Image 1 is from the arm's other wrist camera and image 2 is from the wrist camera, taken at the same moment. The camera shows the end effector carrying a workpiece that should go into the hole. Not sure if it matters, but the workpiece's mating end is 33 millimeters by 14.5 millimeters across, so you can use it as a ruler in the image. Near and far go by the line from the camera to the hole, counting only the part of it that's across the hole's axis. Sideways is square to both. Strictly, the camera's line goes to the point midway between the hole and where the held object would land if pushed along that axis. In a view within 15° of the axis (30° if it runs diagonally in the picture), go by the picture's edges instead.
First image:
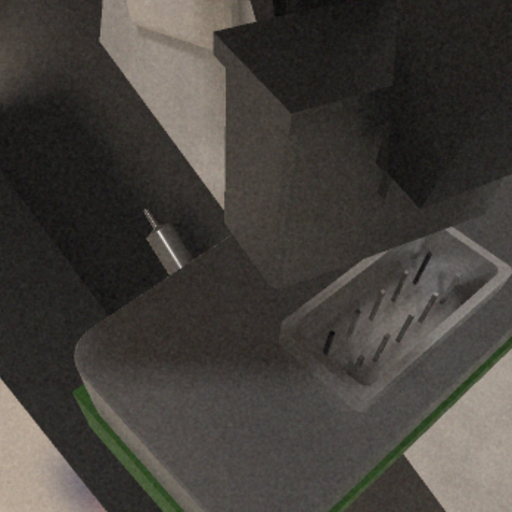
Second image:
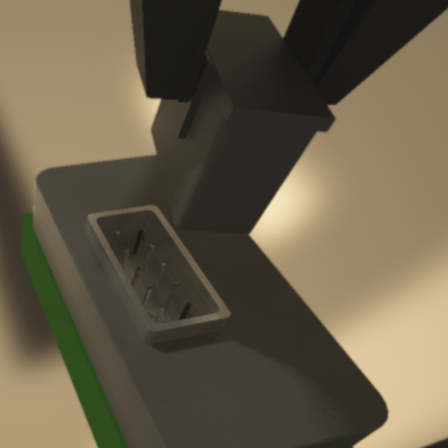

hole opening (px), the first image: [400, 296]
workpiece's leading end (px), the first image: [356, 216]
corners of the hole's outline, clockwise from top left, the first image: [291, 325], [429, 219], [502, 269], [365, 389]
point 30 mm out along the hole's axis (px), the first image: [489, 115]
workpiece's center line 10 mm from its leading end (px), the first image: [376, 145]
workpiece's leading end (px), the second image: [195, 177]
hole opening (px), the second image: [153, 261]
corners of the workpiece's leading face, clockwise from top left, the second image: [149, 127], [213, 134], [252, 236], [174, 229]
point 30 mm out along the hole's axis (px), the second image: [203, 120]
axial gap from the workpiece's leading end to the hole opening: 14.6 mm
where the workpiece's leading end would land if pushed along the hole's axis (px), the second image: [173, 236]
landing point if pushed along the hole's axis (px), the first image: [334, 288]
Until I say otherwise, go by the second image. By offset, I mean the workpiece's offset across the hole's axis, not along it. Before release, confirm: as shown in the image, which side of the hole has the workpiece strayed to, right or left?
Right
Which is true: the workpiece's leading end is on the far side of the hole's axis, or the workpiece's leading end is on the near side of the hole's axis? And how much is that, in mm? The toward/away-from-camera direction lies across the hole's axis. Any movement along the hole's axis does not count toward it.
far side, 10.0 mm
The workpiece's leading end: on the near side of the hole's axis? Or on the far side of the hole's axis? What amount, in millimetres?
far side, 10.0 mm
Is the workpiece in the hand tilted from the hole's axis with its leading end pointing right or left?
left
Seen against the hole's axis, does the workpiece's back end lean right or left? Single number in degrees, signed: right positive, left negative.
4
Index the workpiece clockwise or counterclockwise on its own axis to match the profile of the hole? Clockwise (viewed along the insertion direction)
counterclockwise
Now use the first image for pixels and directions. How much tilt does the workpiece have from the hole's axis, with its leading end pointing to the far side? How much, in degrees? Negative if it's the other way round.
-4
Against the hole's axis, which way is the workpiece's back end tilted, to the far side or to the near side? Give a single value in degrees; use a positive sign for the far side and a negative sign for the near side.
4
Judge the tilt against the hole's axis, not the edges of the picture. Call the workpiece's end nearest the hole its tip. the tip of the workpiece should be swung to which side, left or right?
left
